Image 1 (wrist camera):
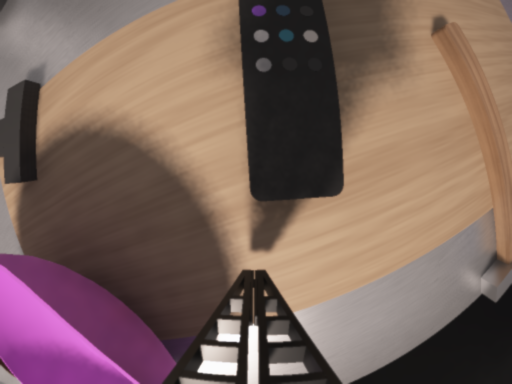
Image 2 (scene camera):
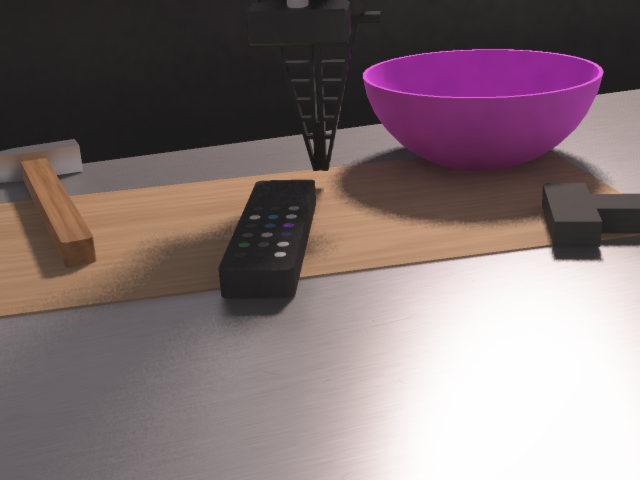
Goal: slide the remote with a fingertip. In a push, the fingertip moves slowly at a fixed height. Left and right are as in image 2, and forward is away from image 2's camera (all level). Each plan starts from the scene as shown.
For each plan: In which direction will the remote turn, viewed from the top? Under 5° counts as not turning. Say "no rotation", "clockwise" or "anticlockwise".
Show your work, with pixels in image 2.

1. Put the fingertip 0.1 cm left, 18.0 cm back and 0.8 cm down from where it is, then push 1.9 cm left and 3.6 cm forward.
Center of mass: (273, 231)
Path: (321, 273) to (290, 251)
Looking along the push, its line passes 0.1 cm left of the center of mass.
The fingertip meets that side 58° from head-on, so it slides along it, and the force ends up left of the center of mass.
That turns it clockwise.
Answer: clockwise

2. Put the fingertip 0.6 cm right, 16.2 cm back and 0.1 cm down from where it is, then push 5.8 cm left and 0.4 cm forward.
Center of mass: (273, 231)
Path: (331, 249) to (237, 251)
Looking along the push, its line passes 4.0 cm left of the center of mass.
Pushing on the left turns it clockwise.
Answer: clockwise

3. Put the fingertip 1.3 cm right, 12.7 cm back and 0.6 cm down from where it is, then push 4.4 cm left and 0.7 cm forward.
Center of mass: (273, 231)
Path: (342, 236) to (274, 235)
The line of the push goes through the center of mass.
That leaves almost no lever to turn it.
Answer: no rotation

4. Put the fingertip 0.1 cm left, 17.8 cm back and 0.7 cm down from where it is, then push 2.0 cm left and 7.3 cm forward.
Center of mass: (273, 231)
Path: (320, 269) to (290, 227)
Looking along the push, its line passes 1.4 cm right of the center of mass.
The fingertip meets that side 70° from head-on, so it slides along it, and the force ends up near the center of mass.
Answer: no rotation

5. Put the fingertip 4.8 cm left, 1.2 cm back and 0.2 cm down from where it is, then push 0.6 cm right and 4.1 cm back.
Center of mass: (273, 231)
Path: (259, 179) to (263, 196)
The line of the push goes through the center of mass.
That leaves almost no lever to turn it.
Answer: no rotation
